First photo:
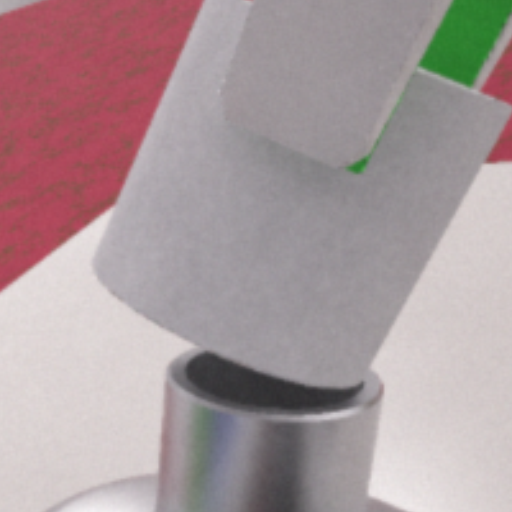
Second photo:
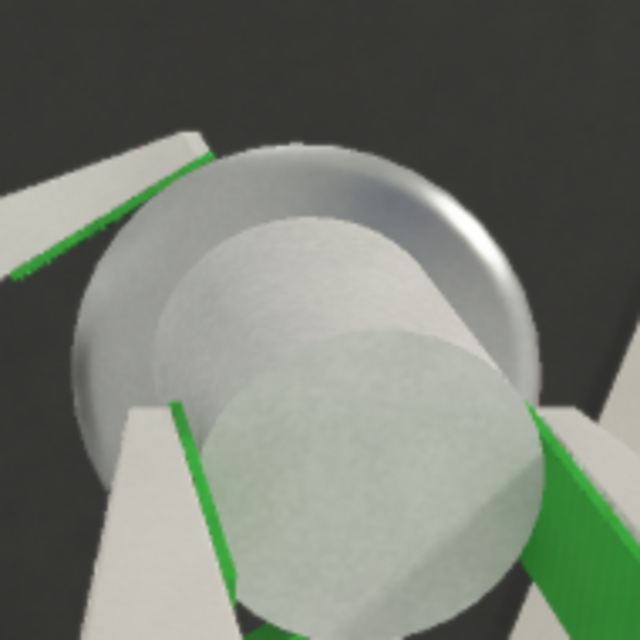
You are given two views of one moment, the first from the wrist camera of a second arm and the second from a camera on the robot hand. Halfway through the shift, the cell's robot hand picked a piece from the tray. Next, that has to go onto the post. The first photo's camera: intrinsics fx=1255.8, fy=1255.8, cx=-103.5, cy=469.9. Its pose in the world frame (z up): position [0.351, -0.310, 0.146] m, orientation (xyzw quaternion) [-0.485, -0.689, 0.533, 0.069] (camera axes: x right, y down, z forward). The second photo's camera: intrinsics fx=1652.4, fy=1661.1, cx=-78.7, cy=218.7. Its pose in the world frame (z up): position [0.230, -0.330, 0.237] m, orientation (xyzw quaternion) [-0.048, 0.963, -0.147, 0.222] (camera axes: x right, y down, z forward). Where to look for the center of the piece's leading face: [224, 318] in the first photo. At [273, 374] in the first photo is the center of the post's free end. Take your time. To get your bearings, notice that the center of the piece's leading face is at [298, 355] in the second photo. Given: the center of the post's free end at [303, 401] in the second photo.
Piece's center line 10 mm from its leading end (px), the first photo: [277, 210]
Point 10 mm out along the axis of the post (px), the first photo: [285, 262]
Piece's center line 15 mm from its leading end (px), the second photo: [339, 435]
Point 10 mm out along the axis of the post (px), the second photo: [306, 418]
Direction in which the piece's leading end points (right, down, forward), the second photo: [0.01, -0.33, 0.94]
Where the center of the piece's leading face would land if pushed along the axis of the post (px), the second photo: [297, 349]
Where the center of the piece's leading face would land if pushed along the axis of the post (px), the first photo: [219, 367]

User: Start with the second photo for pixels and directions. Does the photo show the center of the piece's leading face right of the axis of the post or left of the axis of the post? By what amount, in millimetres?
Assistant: 0.5 mm left

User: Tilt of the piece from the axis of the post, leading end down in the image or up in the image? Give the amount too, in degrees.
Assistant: 18 deg up

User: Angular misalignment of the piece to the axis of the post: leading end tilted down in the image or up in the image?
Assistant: Up

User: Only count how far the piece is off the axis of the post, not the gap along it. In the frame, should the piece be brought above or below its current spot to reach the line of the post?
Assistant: Below

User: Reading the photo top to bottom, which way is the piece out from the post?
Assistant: Toward the top

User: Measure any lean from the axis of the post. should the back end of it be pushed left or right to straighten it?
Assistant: left

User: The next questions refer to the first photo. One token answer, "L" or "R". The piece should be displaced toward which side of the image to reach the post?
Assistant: R

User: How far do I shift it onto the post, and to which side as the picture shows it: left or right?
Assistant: 4.5 mm to the right
